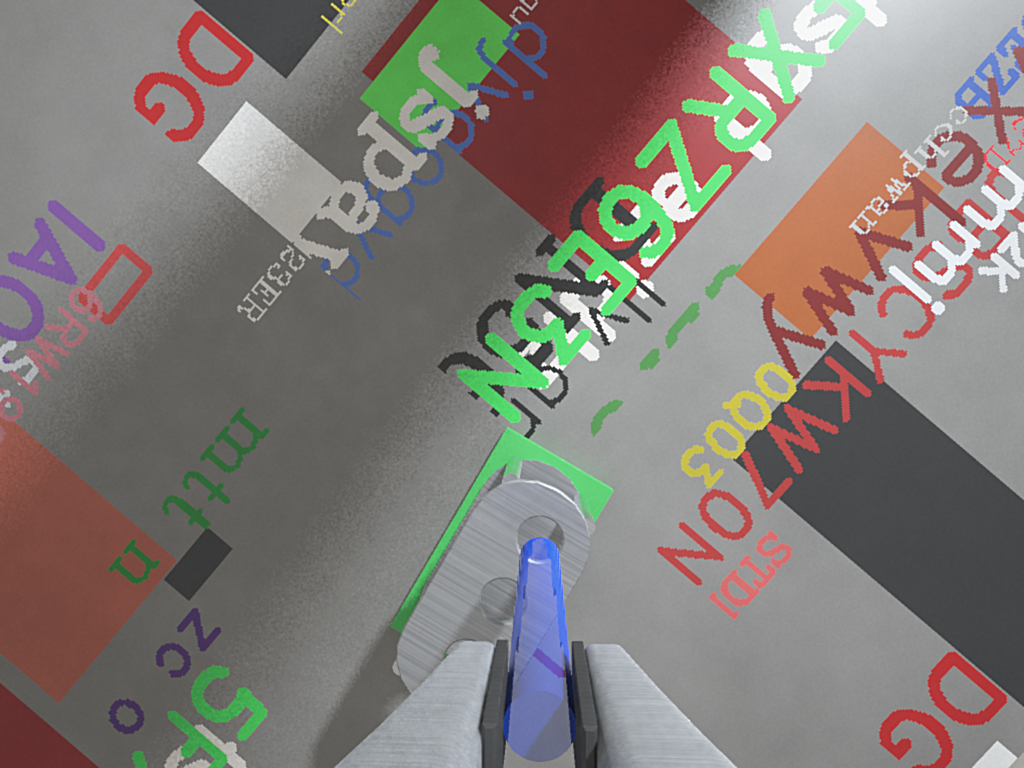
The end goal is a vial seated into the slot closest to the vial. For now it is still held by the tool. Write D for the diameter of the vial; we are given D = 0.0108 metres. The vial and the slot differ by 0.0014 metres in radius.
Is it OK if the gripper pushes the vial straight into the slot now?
Yes. It's lined up and straight, so push it straight in.
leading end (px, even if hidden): (539, 555)
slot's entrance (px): (539, 539)
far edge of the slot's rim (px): (539, 562)
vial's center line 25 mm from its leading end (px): (539, 586)
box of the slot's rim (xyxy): [517, 517, 562, 562]
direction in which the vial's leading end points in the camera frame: [0.04, -0.04, 1.00]
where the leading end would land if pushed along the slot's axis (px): (539, 539)
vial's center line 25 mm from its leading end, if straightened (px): (539, 586)
